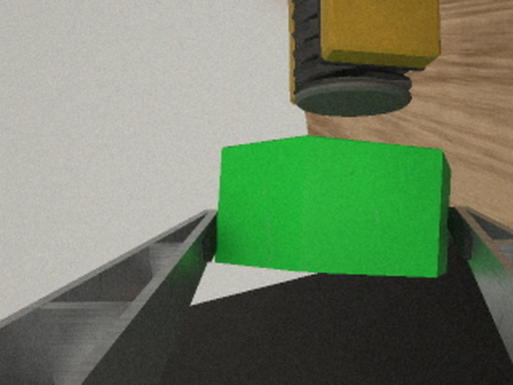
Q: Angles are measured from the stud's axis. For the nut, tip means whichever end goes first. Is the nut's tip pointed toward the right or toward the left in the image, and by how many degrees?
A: Toward the right, 4°
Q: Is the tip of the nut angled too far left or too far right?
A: Too far right
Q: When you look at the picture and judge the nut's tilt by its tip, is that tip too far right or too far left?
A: The tip is too far right.
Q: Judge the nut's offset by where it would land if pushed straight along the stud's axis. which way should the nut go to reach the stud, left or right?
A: right
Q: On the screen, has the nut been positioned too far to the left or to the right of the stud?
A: It has been positioned too far to the left.
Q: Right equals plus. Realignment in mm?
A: 2 mm
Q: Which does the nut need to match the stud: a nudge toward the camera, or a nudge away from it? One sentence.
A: It needs a nudge away from the camera.
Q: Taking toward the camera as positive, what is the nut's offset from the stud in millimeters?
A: 6 mm
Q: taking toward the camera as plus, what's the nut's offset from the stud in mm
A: +6 mm
